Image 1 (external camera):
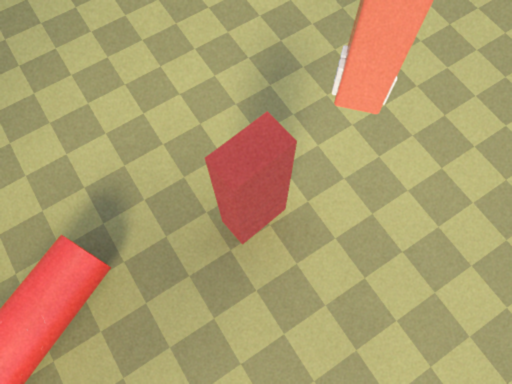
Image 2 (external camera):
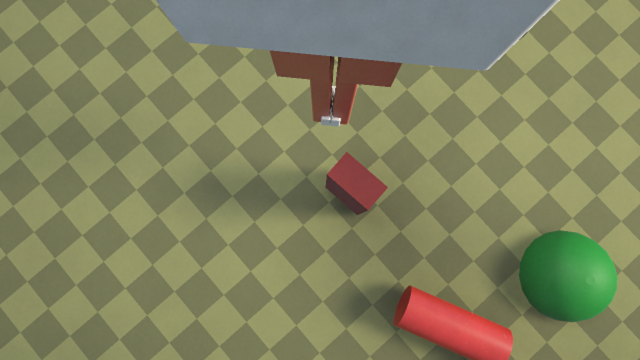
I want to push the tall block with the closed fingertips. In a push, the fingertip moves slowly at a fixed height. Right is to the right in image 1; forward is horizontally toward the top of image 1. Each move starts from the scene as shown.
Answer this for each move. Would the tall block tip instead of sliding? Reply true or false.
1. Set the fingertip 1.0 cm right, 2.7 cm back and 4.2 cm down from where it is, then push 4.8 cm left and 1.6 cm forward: true
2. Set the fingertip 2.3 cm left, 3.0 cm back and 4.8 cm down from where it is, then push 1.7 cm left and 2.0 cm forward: true
